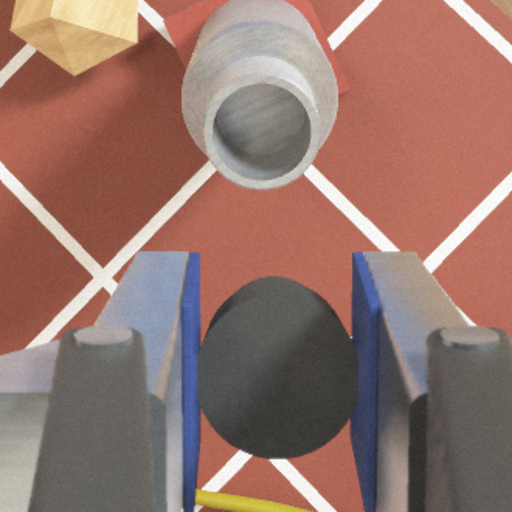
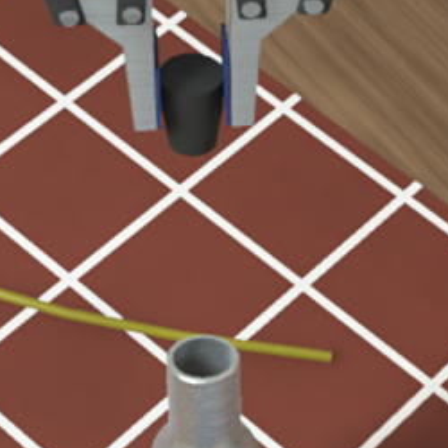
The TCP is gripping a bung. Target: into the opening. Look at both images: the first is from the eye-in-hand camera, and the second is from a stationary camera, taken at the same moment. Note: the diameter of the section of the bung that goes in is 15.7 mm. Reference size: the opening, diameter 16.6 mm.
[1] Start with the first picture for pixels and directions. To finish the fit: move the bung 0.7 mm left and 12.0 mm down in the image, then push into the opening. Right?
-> No. That move goes the wrong way. Tilt the bung's back end 7° down in the image, pivoting on its leading end. Shift the bung 0.7 mm left and 12.0 mm up in the image. Then guide it straight in.
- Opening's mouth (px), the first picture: (261, 132)
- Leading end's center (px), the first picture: (273, 329)
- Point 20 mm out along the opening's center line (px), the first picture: (263, 156)
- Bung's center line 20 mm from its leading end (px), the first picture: (277, 371)
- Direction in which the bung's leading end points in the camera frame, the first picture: [0.00, -0.03, 1.00]
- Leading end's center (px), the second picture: (192, 140)
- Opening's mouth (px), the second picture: (202, 357)
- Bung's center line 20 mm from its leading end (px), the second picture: (191, 81)
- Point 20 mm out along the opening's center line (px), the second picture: (201, 300)
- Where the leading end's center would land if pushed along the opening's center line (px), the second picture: (198, 329)
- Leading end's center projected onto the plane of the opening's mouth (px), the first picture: (266, 202)
